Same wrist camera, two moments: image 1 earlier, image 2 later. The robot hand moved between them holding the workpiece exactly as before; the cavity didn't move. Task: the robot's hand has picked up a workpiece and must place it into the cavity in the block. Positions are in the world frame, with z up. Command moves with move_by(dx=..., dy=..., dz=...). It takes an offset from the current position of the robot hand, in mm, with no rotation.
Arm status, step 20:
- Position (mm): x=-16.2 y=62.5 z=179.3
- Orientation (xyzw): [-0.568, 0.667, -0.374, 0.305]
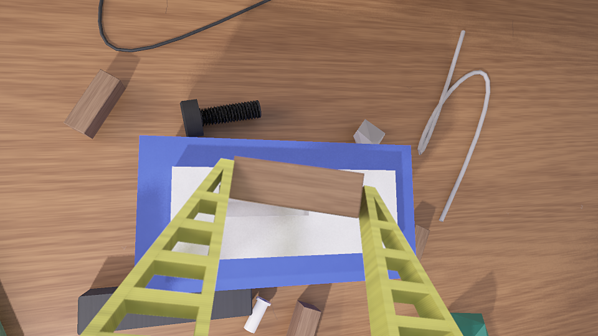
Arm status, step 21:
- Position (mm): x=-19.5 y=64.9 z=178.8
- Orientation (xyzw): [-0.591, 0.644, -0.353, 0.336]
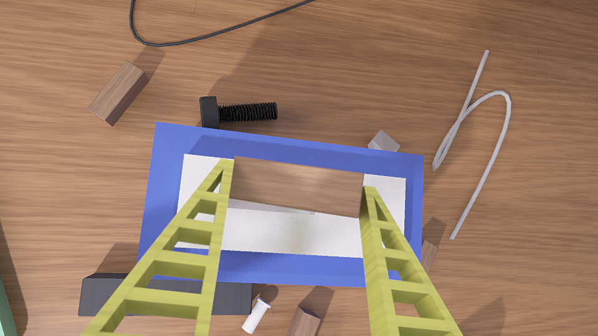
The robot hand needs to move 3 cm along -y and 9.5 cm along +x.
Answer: move_by(dx=95.0, dy=-30.0, dz=0.0)
